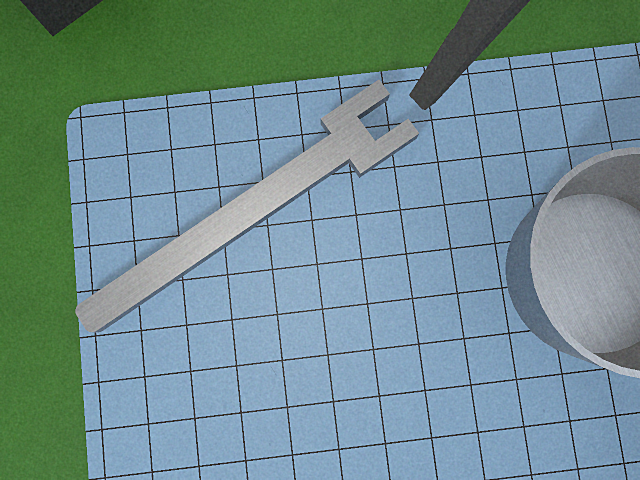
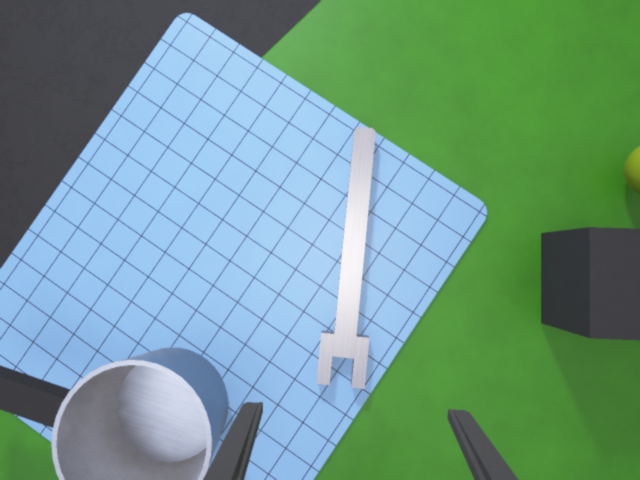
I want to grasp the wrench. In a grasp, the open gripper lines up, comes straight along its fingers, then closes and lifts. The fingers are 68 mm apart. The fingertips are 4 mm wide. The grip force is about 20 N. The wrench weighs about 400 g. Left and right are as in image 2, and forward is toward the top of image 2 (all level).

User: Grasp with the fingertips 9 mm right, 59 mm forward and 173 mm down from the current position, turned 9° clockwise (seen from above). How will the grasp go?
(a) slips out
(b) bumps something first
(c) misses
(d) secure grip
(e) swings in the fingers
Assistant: c
